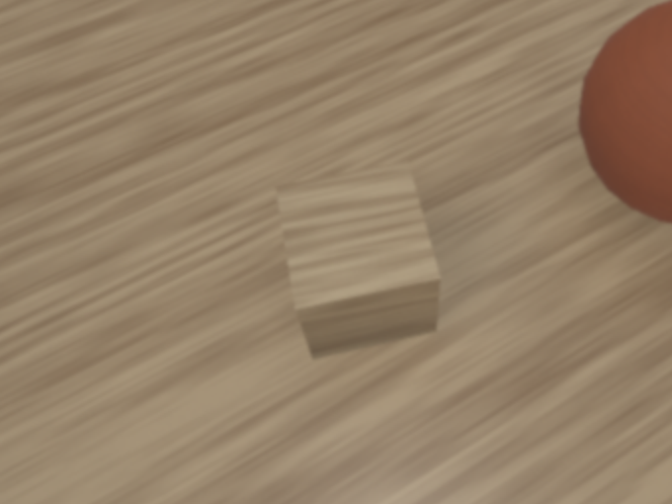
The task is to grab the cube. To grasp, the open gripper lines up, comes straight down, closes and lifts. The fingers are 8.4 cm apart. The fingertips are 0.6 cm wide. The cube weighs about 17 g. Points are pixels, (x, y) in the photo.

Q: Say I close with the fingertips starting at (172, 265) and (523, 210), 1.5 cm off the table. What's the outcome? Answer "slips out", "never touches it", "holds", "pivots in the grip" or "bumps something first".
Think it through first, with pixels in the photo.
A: Way in: clear.
The fingers overlap it by 1.5 cm from their tips.
Width at the pads: 3.0 cm
Once gripped, the pads press on it head-on.
Weight: about 17 g
Center of mass: (359, 261), 0.7 cm horizontally from the middle of where it's gripped
The pads can hold that.
Answer: holds
